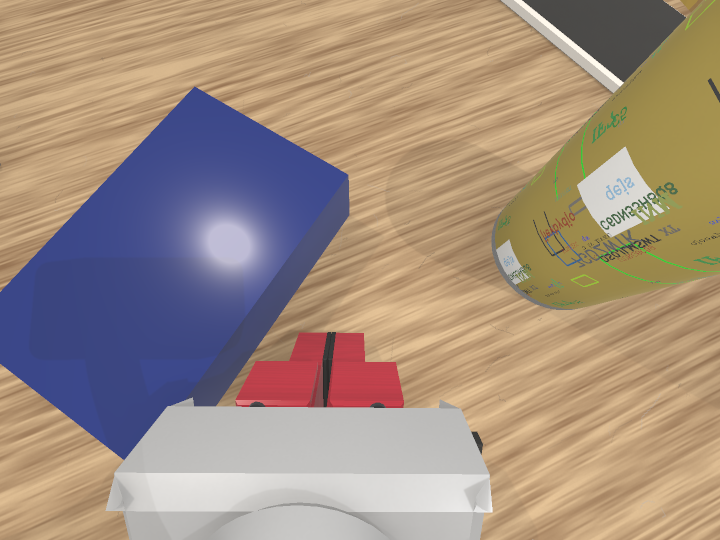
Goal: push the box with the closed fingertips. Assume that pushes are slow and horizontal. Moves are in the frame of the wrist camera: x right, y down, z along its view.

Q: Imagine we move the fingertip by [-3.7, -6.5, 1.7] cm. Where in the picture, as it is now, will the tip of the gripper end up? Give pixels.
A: [262, 219]

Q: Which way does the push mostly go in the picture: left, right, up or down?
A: up

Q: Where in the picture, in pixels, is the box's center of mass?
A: [192, 262]

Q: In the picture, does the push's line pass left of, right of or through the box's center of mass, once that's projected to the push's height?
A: Right of it

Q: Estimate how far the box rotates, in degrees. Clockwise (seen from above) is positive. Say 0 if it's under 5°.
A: -27
